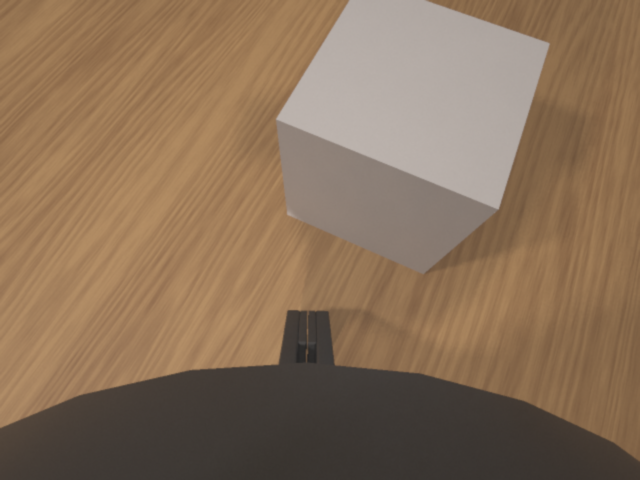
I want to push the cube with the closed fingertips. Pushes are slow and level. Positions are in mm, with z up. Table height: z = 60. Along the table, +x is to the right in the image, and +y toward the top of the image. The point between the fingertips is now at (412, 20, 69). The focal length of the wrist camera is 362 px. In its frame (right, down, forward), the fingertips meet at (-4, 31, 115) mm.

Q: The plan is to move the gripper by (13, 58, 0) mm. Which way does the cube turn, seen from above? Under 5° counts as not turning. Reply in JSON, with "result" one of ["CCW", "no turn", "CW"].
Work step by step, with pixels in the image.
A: The push goes from (307, 339) to (344, 178).
In the image, it goes mostly up.
The center of mass is at (396, 143). Projected to the push's height, it's at (384, 173).
The push's line passes left of the center of mass.
Pushing up, left of the center of mass, turns it clockwise.
Answer: {"result": "CW"}

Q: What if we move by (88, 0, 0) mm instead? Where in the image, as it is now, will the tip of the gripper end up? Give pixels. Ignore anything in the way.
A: (578, 339)

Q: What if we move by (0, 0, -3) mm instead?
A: (306, 339)

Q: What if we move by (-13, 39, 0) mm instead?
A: (271, 226)

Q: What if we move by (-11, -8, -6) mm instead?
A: (273, 366)
